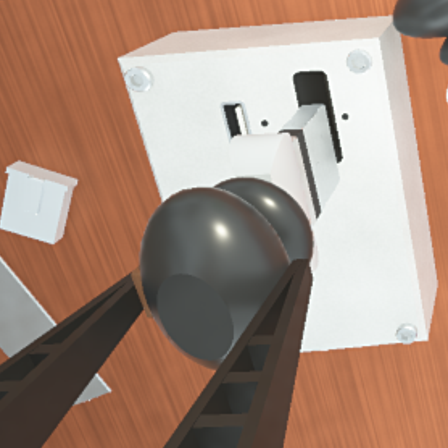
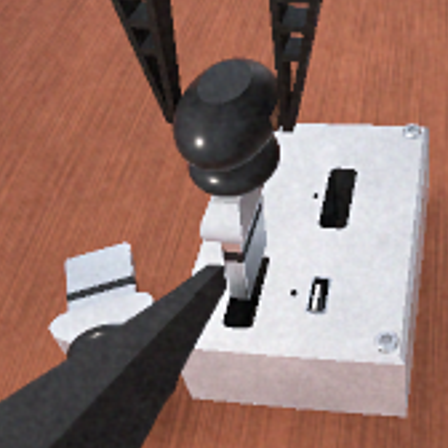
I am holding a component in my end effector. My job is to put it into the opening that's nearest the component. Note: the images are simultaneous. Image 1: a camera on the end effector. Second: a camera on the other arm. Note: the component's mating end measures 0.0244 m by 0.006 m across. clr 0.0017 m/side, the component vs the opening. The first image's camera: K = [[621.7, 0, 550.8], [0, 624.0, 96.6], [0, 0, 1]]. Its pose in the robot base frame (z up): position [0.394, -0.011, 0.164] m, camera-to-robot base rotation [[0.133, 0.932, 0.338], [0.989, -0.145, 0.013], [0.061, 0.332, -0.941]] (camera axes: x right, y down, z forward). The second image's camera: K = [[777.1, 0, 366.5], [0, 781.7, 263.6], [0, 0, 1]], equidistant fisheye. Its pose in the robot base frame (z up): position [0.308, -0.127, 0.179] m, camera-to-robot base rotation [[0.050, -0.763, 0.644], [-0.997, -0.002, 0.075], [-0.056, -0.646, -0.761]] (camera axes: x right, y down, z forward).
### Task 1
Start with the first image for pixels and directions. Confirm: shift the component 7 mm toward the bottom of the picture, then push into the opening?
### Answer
Not yet. That move goes the wrong way. Swing the component's tail end 3 degrees to the right and 4 degrees toward the top of the picture, pivoting on its tip. Shift the component 7 mm toward the top of the picture. Then guide it straight in.
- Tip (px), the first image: (322, 143)
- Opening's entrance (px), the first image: (318, 118)
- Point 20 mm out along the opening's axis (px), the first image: (294, 148)
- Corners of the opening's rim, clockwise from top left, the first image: (290, 72), (326, 69), (344, 162), (311, 165)
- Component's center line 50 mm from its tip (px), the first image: (240, 256)
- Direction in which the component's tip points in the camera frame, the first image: [0.00, -0.39, 0.92]
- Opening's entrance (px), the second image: (246, 290)
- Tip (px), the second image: (249, 270)
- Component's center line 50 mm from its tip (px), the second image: (231, 137)
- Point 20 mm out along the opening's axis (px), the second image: (234, 245)
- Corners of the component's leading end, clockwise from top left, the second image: (249, 242), (266, 244), (249, 299), (230, 297)
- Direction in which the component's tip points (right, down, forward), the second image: [-0.01, 0.69, 0.73]
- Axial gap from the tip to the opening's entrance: 2 mm
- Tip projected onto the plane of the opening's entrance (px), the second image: (250, 273)
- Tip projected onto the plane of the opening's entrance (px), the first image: (324, 140)

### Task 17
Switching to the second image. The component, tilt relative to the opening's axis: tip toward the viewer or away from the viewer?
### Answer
Toward
